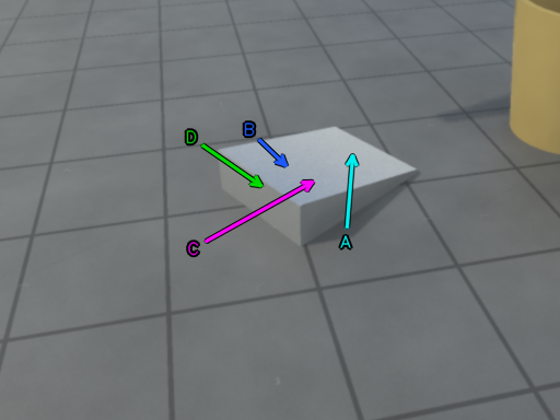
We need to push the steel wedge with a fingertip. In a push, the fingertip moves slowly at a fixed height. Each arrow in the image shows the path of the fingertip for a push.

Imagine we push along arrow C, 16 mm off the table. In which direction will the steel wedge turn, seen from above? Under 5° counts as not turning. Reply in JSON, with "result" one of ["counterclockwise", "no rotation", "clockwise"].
{"result": "counterclockwise"}
